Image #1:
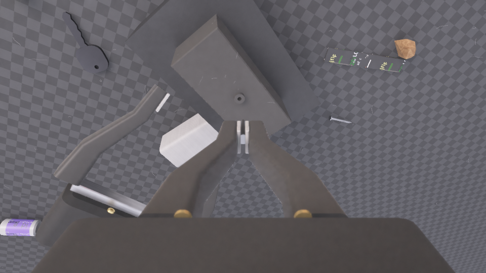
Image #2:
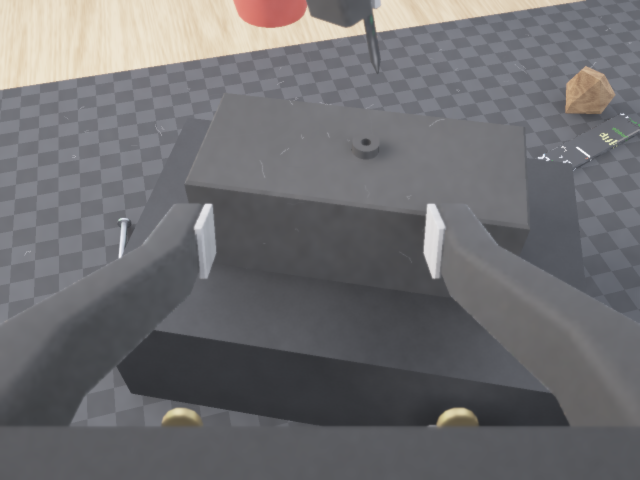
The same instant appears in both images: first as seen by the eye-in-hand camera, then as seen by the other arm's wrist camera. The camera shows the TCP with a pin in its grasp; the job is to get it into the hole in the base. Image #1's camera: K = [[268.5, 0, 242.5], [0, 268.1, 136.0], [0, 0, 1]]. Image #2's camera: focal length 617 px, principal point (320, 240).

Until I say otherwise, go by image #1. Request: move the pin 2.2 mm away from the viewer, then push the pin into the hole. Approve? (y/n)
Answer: No. That move goes the wrong way. Tilt the pin's rear end 4 degrees to the right and 13 degrees away from the viewer, pivoting on its tip. Shift the pin 2.2 mm toward the viewer. Then slide it straight in.

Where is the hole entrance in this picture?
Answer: (239, 98)

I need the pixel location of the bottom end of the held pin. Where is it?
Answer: (242, 119)

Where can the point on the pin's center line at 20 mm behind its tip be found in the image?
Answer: (242, 131)

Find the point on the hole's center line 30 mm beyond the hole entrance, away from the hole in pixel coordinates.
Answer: (243, 120)

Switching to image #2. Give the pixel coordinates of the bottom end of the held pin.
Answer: (377, 73)

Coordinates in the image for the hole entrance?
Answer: (365, 142)

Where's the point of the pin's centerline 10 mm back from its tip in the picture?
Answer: (372, 39)

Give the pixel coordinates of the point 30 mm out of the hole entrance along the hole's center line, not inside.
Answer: (372, 53)

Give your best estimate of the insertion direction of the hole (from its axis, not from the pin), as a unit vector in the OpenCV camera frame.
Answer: [0.00, 0.63, 0.78]

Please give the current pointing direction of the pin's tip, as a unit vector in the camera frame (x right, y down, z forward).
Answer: [0.21, 0.68, 0.71]

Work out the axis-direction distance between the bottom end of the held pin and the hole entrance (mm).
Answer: 25.0

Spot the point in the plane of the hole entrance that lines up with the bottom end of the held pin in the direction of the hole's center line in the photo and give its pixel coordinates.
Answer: (371, 145)

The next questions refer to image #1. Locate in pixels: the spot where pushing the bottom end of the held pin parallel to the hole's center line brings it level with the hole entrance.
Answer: (239, 101)
